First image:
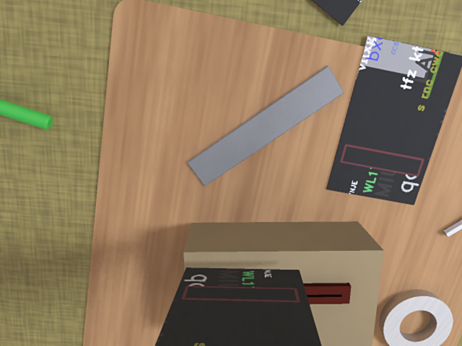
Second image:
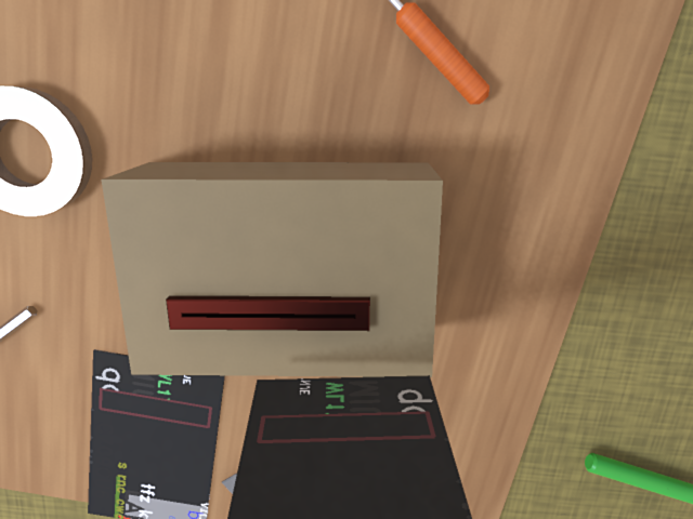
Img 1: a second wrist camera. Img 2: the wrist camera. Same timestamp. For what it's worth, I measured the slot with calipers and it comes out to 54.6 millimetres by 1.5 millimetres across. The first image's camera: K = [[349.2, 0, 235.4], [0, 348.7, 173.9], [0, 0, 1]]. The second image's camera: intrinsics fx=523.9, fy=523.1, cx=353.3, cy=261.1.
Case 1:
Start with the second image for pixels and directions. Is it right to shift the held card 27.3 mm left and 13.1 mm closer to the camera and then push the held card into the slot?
No. Swing the held card's rear end 4° left and 3° closer to the camera, pivoting on its tip. Then make that move, and push it straight in.

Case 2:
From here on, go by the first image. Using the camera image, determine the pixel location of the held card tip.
[242, 269]

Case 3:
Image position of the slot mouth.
[288, 296]

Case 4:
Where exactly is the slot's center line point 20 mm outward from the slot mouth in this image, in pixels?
[295, 322]

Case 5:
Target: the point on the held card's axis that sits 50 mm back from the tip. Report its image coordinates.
[238, 337]

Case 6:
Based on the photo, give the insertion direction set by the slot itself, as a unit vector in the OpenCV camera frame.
[-0.02, -0.27, 0.96]

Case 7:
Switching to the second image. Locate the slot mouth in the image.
[268, 315]

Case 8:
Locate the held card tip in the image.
[343, 378]

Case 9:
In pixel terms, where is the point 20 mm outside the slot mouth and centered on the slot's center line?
[255, 346]

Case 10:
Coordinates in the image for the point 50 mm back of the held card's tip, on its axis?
[349, 510]

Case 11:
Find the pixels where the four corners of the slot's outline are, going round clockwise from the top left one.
[183, 313], [352, 314], [353, 318], [184, 317]

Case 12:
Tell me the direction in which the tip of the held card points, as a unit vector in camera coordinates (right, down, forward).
[-0.04, -0.39, 0.92]

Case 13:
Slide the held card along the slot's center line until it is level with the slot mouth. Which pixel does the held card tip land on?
[344, 369]

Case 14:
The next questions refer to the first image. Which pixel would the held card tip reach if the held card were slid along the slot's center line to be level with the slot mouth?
[241, 263]
